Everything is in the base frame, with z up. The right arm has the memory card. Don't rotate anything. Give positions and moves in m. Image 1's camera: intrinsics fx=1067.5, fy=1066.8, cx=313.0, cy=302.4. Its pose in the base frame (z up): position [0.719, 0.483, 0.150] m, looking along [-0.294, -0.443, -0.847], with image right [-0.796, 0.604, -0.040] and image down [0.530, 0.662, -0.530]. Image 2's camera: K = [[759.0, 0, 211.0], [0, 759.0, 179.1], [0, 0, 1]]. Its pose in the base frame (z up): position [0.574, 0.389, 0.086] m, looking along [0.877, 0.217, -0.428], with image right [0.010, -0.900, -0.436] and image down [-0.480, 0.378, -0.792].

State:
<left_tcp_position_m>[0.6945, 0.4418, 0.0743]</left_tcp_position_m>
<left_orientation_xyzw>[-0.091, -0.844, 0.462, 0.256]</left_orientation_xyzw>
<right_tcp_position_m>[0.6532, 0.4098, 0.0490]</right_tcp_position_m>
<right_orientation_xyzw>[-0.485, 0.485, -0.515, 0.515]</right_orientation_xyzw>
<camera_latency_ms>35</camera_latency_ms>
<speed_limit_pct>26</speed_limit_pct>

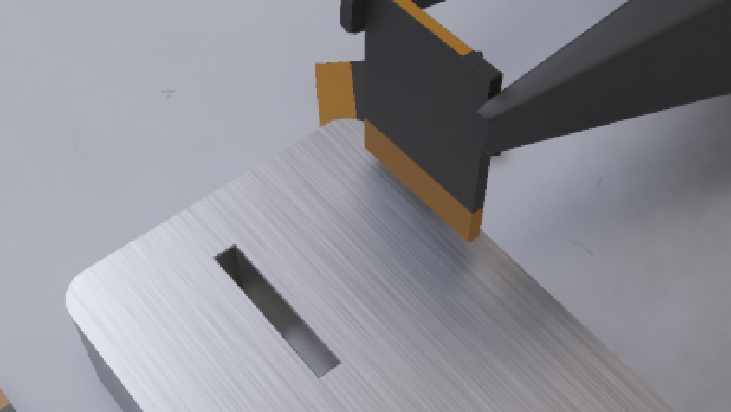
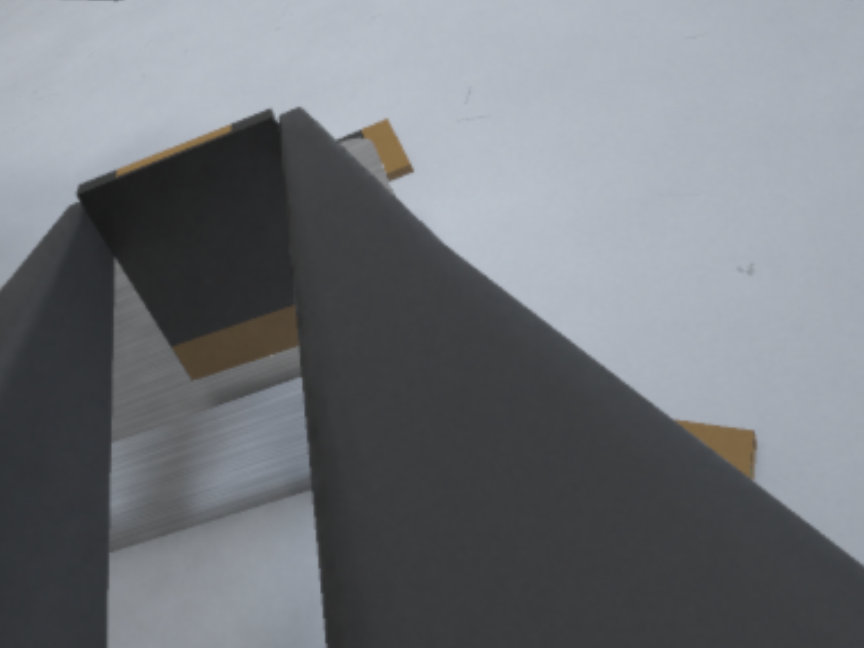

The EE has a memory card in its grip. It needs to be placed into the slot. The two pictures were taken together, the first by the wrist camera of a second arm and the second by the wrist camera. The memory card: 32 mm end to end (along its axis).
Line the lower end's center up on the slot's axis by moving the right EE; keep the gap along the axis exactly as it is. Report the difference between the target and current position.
[0.0284, 0.0017, 0.0000]
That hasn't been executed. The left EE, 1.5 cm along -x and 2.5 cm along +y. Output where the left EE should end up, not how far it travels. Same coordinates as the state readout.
[0.6795, 0.4668, 0.0743]
